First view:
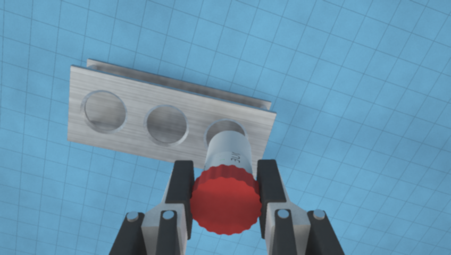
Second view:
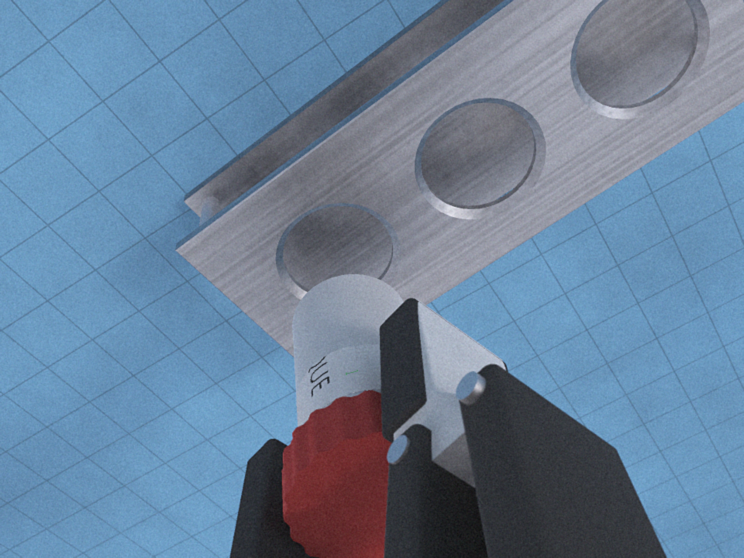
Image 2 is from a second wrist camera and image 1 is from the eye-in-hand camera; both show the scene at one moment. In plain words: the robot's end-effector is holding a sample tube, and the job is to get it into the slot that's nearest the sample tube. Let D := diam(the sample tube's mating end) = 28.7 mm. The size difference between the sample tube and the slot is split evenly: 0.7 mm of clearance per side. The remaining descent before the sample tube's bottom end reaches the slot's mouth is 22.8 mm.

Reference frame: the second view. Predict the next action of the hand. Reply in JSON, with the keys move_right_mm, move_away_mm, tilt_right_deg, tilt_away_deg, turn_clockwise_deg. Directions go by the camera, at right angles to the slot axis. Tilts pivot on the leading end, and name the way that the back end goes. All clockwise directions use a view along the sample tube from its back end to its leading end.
{"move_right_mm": -0.5, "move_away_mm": -4.2, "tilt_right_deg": -1, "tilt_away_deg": 4, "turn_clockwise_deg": 0}
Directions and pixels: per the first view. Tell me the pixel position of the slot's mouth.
(225, 139)
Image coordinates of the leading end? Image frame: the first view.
(229, 149)
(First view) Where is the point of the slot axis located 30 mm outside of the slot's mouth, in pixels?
(226, 158)
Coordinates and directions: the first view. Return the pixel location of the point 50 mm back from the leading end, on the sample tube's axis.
(226, 194)
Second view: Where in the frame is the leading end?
(349, 321)
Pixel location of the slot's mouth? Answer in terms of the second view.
(339, 258)
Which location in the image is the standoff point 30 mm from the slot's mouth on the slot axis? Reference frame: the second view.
(348, 326)
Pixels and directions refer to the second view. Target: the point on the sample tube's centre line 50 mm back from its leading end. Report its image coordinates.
(374, 464)
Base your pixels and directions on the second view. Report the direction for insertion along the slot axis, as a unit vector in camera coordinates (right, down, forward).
[-0.11, -0.57, 0.82]
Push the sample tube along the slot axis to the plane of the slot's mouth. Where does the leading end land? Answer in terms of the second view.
(342, 270)
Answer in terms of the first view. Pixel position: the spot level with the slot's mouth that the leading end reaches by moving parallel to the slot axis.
(229, 135)
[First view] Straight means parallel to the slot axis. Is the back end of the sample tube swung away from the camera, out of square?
Yes
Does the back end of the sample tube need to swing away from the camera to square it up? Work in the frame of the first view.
No
